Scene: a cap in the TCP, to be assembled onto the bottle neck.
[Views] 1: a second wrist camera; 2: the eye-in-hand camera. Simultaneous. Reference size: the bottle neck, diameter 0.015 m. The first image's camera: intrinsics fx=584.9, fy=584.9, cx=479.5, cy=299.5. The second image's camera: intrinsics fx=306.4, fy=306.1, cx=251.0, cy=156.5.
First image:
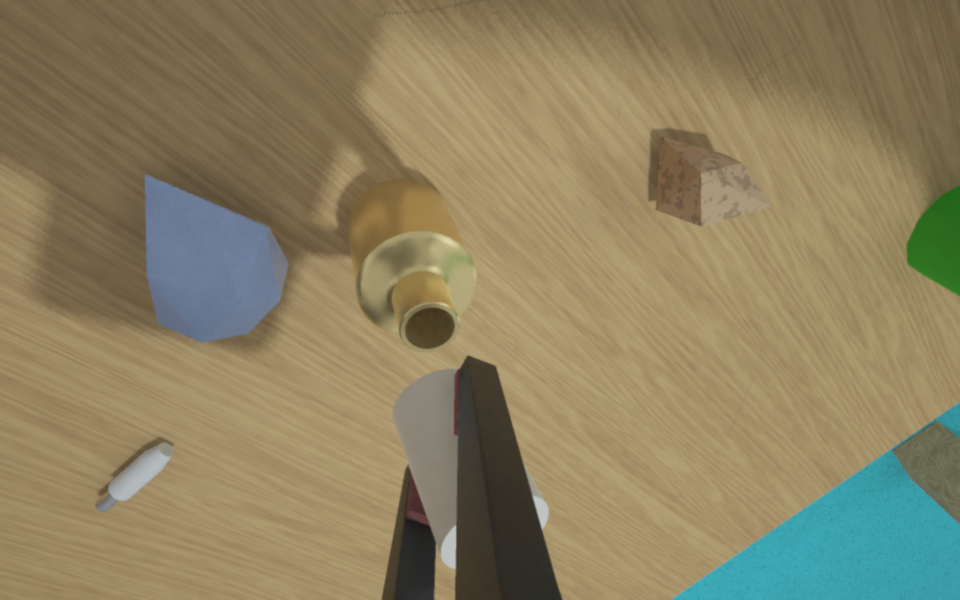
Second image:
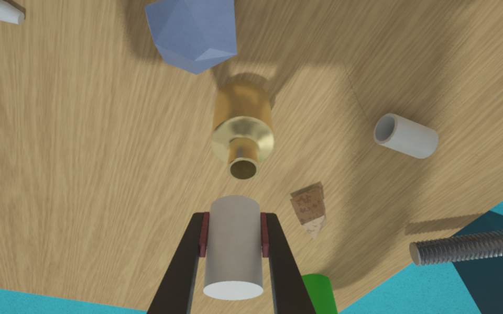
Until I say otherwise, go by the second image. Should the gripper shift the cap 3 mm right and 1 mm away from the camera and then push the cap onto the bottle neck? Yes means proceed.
No. Swing the cap's tail end 9° towards the camera, pivoting on its leading end. Then make that move, and slide it straight on.
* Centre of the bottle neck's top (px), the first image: [430, 328]
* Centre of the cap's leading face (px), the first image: [438, 403]
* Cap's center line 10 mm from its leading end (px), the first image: [453, 438]
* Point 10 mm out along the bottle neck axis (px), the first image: [437, 353]
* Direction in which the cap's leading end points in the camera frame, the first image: [-0.36, -0.57, 0.74]
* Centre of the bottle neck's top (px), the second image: [243, 170]
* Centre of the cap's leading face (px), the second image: [235, 208]
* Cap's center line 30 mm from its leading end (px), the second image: [233, 285]
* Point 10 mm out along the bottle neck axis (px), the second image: [243, 185]
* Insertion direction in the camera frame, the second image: [-0.03, -0.65, 0.76]
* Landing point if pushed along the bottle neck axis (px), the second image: [235, 168]
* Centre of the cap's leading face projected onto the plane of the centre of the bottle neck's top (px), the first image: [421, 338]
